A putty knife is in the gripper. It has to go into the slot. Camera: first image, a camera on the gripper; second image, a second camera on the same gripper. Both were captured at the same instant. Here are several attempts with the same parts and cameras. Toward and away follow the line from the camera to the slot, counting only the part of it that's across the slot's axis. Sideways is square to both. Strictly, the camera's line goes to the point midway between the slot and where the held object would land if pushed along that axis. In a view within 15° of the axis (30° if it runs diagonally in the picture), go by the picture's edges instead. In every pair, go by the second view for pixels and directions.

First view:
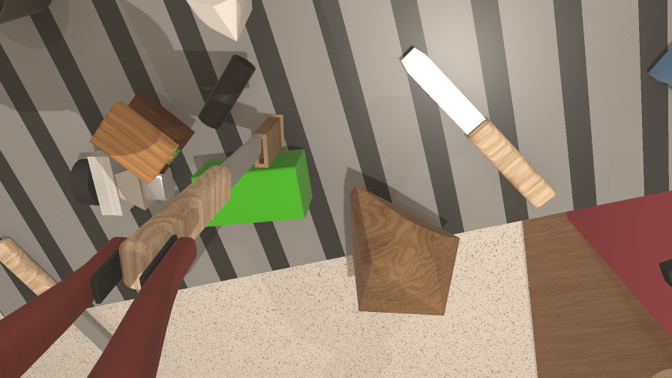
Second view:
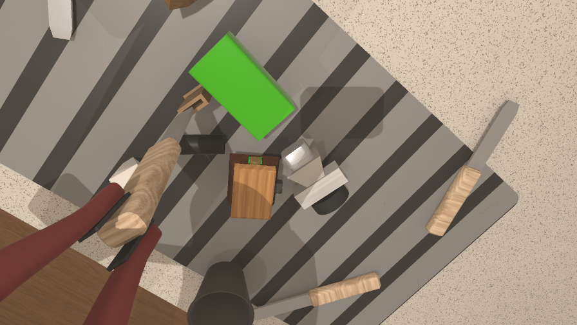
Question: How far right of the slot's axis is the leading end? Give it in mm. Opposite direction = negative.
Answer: -2.6

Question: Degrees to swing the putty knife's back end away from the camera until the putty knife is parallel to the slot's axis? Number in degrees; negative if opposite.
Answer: -2.1

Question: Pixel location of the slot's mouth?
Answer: (192, 107)

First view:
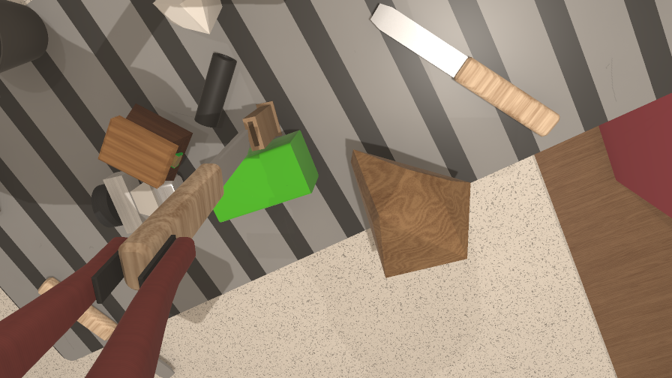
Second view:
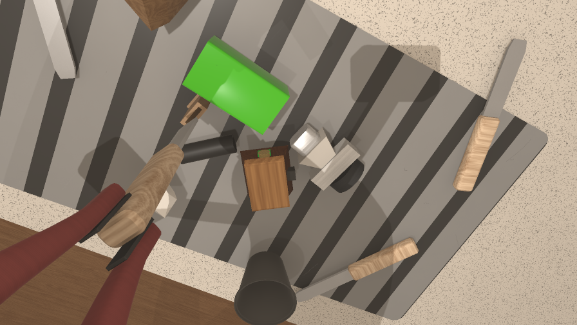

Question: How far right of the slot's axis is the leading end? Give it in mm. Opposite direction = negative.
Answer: 0.3

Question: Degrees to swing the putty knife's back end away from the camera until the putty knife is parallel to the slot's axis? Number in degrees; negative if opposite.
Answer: 2.6

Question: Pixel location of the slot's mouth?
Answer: (193, 116)

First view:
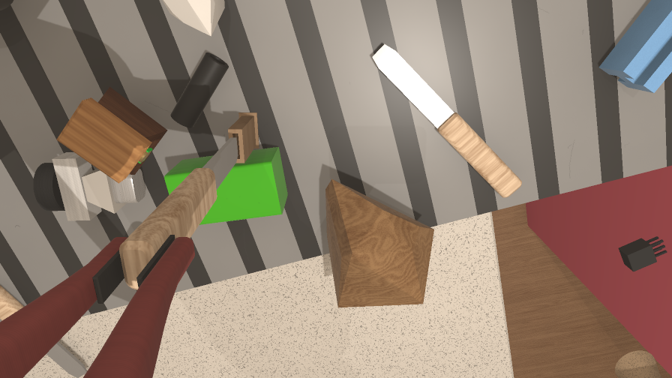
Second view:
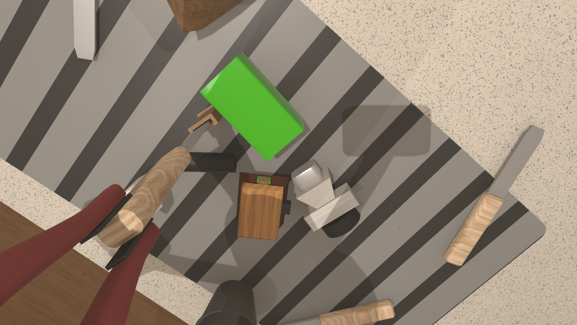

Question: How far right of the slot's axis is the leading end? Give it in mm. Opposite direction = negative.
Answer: 0.0

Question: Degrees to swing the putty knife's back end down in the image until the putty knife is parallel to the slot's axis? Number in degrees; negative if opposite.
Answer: 0.0

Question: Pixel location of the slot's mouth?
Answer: (202, 126)

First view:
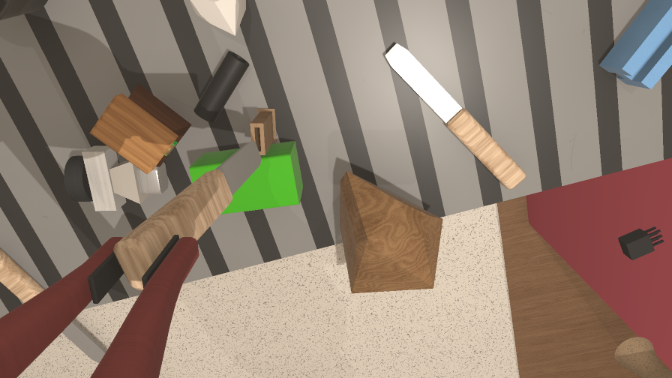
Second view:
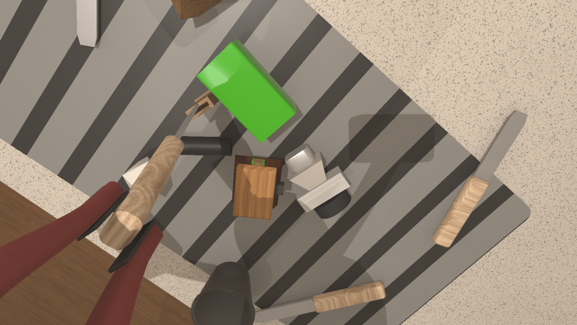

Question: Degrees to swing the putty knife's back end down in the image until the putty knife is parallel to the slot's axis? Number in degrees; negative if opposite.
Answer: -5.4

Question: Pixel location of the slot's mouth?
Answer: (199, 108)

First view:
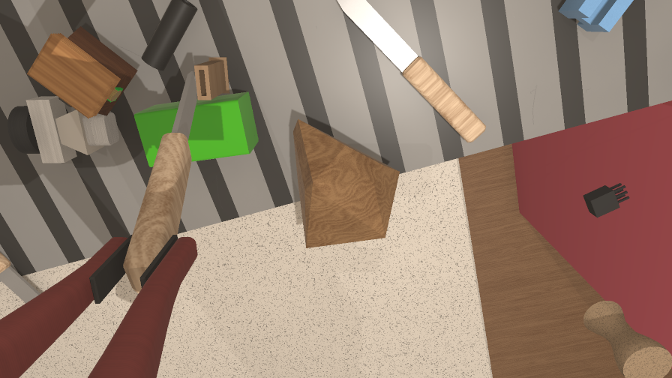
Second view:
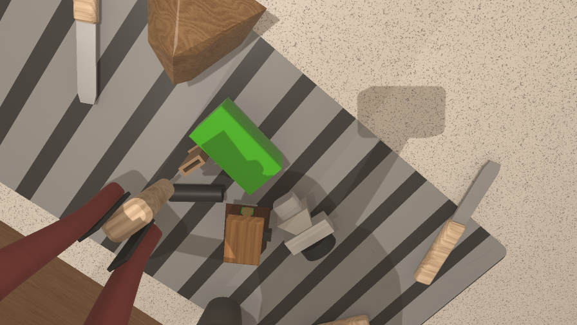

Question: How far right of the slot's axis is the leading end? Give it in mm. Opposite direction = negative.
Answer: -6.5

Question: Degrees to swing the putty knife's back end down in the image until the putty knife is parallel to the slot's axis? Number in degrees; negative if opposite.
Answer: 17.4

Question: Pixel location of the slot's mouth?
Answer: (191, 165)

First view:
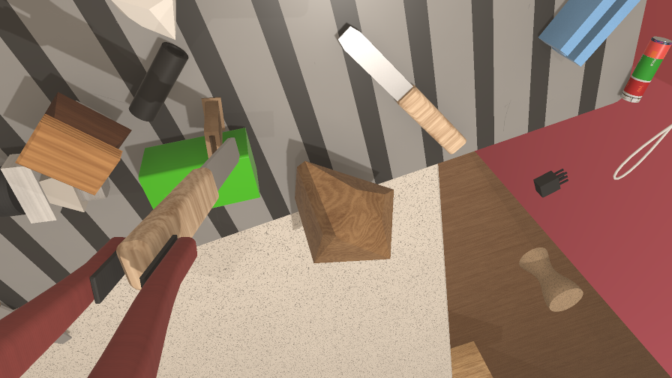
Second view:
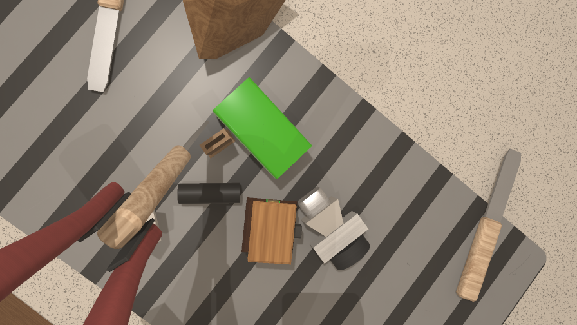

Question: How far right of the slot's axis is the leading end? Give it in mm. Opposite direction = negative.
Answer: -8.2

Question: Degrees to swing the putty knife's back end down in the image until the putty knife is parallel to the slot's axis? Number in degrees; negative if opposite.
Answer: -20.4

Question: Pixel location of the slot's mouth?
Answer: (214, 141)
